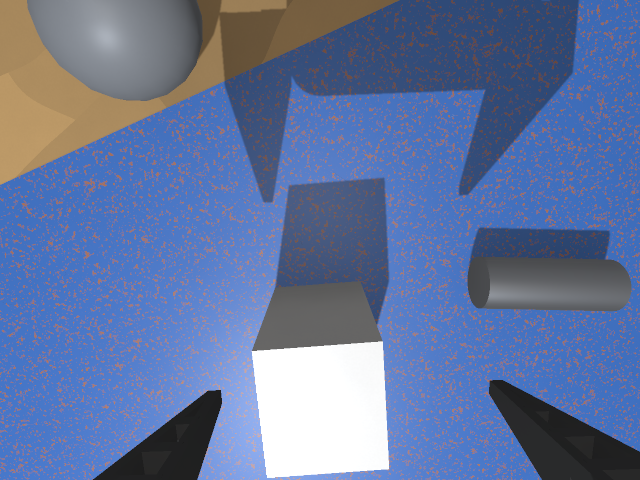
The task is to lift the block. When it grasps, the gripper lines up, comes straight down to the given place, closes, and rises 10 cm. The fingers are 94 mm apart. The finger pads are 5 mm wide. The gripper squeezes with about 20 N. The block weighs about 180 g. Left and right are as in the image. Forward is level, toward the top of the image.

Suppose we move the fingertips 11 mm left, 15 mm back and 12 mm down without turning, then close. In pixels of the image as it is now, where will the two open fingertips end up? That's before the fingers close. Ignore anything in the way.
(202, 413) and (443, 405)

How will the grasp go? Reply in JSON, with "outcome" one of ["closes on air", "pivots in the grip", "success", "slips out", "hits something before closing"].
{"outcome": "success"}

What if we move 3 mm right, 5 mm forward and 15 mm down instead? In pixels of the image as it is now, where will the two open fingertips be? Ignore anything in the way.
(237, 361) and (479, 352)

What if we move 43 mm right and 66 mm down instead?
(335, 320) and (513, 313)

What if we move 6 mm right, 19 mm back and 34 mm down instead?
(257, 388) and (465, 381)

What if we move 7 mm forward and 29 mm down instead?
(238, 339) and (459, 331)
